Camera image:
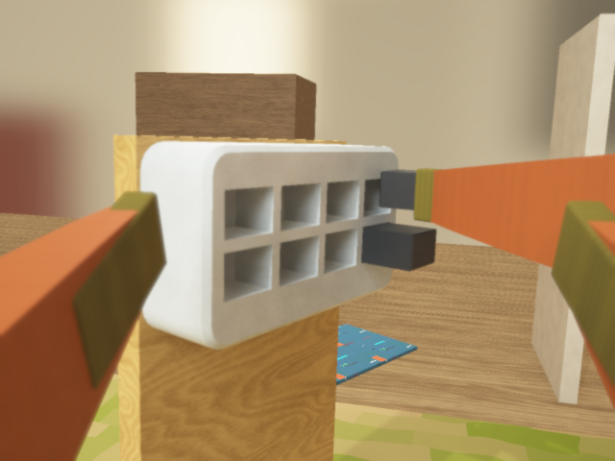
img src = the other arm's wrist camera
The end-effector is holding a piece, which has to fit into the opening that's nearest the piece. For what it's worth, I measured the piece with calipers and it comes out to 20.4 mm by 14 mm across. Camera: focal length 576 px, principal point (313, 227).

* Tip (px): (388, 187)
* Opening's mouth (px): (378, 197)
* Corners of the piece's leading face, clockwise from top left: (380, 172), (396, 170), (395, 201), (379, 205)
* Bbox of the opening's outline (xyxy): [363, 177, 392, 217]
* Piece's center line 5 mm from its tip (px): (400, 188)
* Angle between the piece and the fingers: 17 degrees
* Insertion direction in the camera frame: [-0.79, -0.12, 0.60]
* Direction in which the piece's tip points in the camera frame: [-0.89, -0.10, 0.44]
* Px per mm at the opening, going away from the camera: 1.3
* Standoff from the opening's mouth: 3 mm
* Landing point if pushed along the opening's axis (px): (381, 187)

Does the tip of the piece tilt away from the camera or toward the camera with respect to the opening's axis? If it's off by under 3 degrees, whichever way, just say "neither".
Toward

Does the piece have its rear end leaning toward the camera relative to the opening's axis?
No

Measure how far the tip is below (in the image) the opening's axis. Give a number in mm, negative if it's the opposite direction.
-4
